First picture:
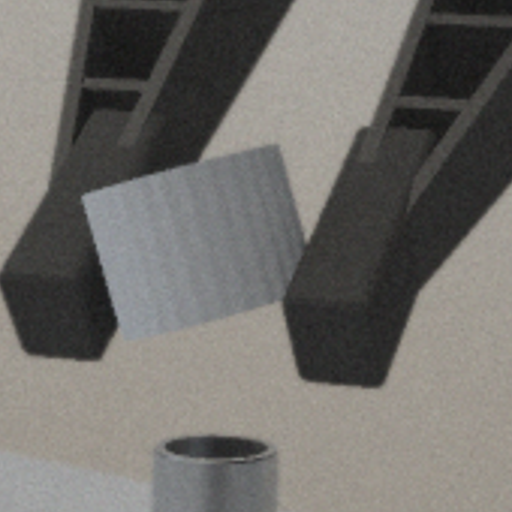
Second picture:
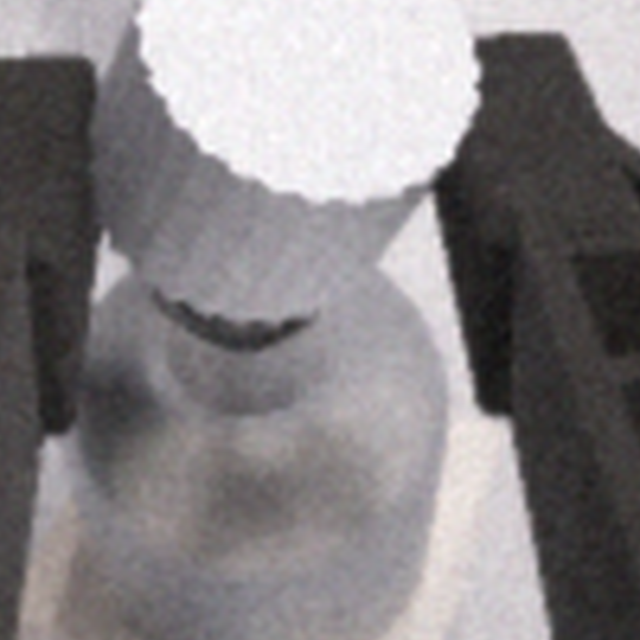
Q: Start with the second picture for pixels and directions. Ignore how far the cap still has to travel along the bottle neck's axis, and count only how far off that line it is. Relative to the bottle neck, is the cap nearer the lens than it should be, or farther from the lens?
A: Nearer

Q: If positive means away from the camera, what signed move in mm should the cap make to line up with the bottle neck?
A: +0.7 mm

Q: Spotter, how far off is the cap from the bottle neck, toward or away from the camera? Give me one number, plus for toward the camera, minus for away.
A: +0.7 mm

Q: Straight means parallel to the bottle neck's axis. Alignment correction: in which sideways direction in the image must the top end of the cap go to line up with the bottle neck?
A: Left

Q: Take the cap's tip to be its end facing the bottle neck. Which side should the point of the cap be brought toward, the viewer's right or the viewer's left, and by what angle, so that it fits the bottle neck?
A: The viewer's right, 18°

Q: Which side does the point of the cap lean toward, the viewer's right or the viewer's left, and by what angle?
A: The viewer's left, 18°
